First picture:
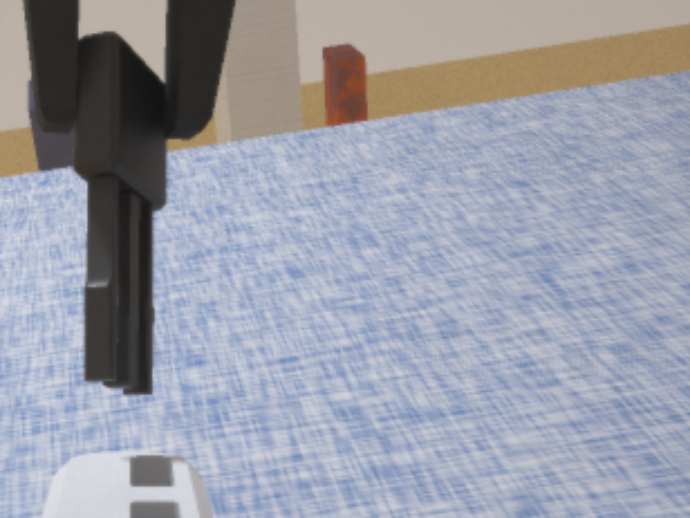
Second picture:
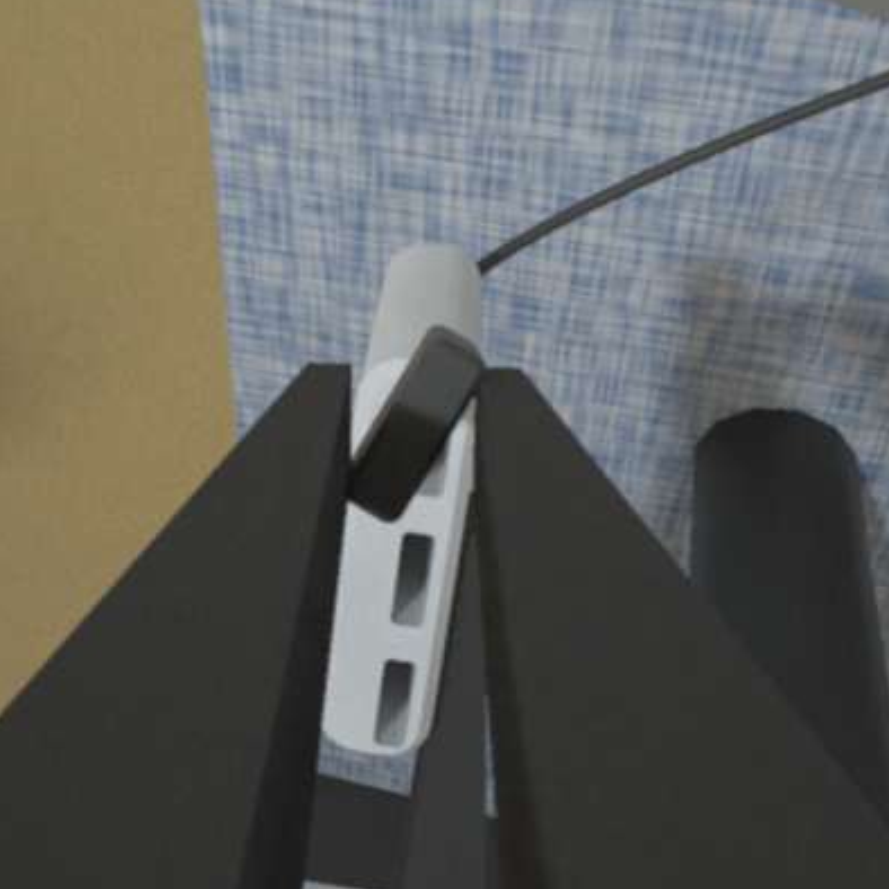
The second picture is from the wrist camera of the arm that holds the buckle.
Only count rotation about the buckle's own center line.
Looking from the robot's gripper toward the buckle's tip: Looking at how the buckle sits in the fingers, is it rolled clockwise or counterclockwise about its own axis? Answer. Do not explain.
clockwise
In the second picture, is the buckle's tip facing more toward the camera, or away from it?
away
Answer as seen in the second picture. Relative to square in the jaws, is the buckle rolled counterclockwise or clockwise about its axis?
clockwise
